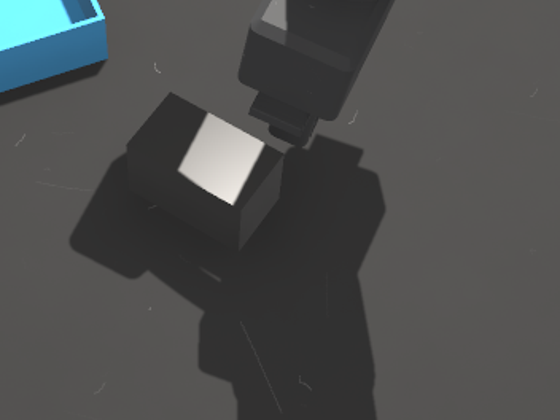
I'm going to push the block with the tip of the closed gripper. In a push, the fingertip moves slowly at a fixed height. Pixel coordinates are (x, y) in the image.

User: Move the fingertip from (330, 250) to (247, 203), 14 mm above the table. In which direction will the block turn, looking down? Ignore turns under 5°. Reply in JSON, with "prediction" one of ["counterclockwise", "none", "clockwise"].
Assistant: {"prediction": "none"}
